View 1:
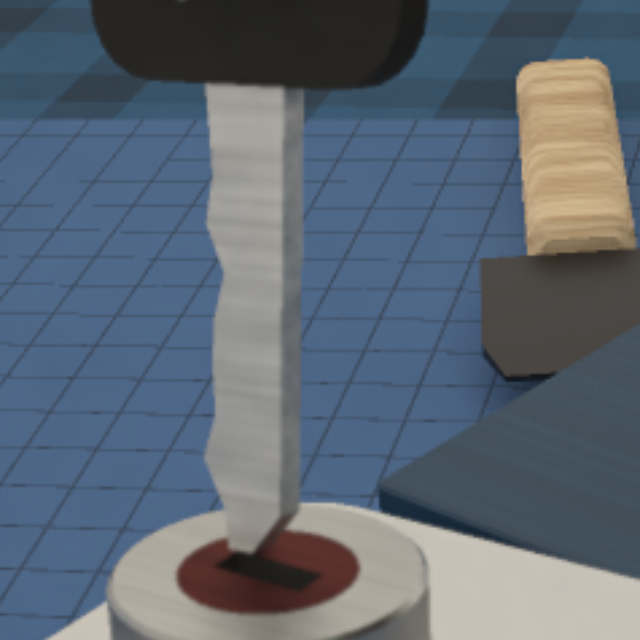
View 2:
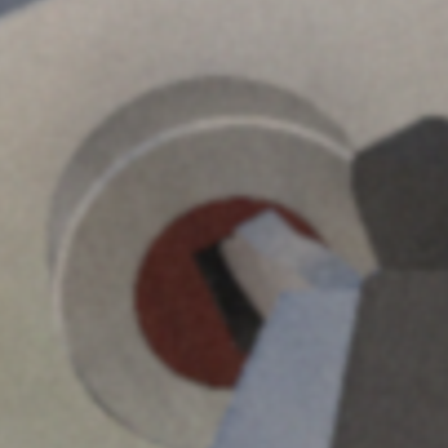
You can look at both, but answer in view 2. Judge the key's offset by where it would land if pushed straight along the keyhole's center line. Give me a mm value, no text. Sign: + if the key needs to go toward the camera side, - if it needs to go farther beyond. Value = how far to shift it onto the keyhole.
-3
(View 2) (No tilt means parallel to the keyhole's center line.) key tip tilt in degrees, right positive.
-12
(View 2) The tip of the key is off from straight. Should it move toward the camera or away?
toward
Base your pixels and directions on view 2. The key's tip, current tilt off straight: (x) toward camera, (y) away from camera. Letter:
y
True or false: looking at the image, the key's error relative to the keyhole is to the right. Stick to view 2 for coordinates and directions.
True
